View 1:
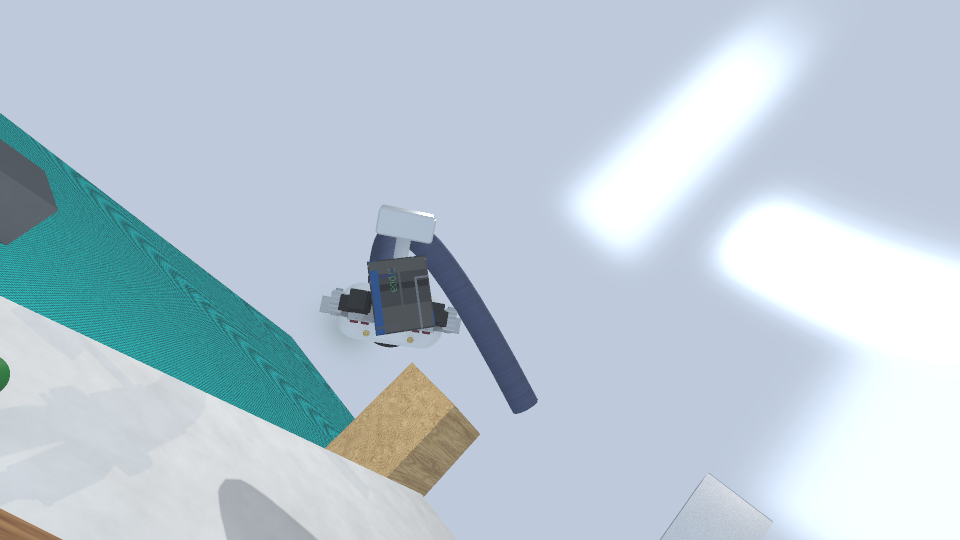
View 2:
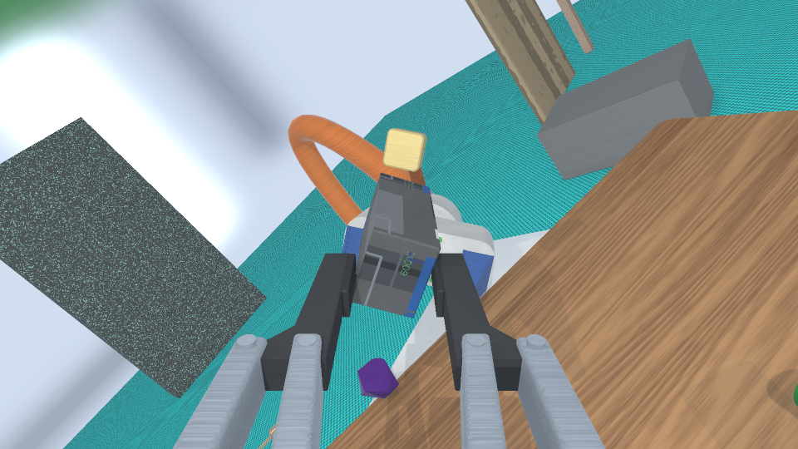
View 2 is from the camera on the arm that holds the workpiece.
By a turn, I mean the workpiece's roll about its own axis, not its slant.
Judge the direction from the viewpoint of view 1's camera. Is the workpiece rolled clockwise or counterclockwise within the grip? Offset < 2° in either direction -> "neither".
Counterclockwise
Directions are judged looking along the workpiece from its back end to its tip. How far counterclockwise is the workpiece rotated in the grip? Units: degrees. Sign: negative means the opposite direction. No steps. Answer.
-17.5
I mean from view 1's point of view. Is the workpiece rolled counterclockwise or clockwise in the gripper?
Counterclockwise
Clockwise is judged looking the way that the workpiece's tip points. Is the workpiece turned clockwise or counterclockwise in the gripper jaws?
Clockwise
